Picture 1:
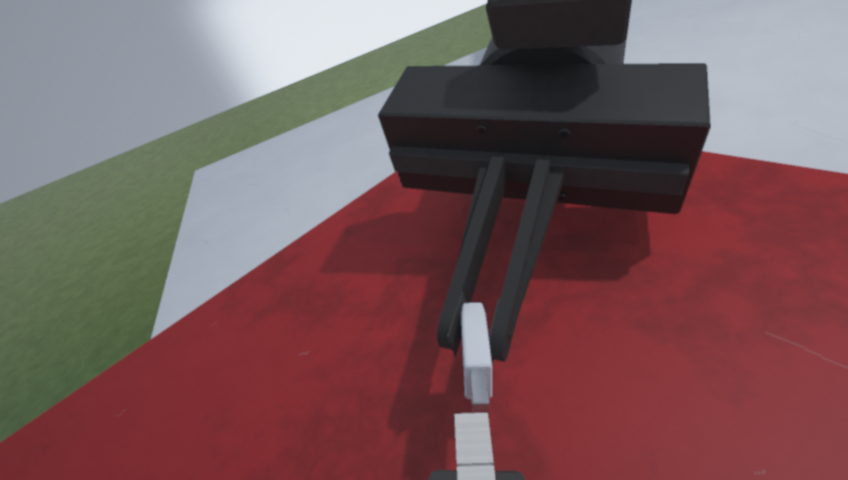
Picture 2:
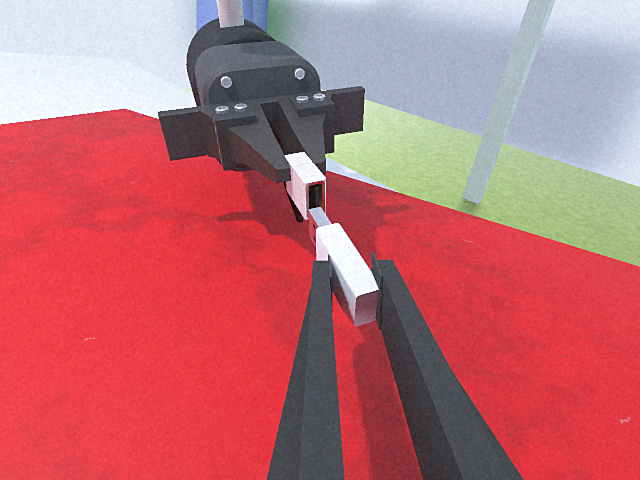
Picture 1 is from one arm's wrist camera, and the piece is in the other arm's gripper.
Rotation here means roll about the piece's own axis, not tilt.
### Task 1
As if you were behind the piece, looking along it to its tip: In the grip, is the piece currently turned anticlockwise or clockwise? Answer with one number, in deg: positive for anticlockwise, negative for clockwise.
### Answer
0
